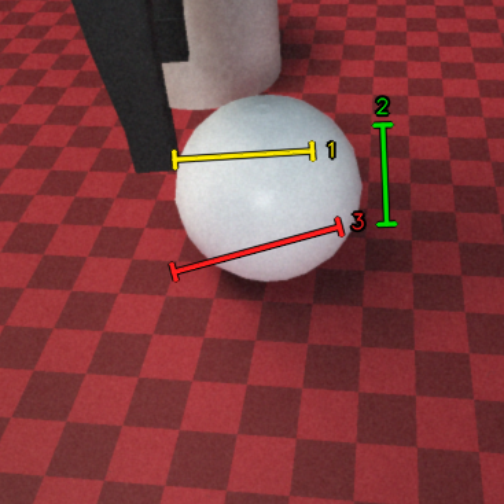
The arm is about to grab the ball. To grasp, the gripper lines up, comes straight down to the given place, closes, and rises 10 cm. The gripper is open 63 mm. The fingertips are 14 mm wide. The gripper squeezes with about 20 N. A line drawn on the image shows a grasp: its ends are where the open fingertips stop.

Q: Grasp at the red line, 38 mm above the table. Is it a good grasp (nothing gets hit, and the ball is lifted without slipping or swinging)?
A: No.
